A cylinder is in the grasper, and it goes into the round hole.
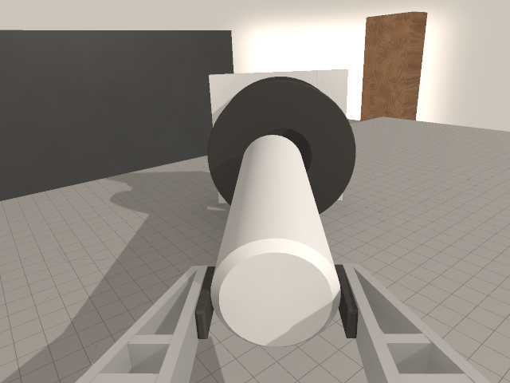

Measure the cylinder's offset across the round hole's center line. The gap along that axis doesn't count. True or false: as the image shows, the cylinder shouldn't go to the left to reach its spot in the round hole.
True
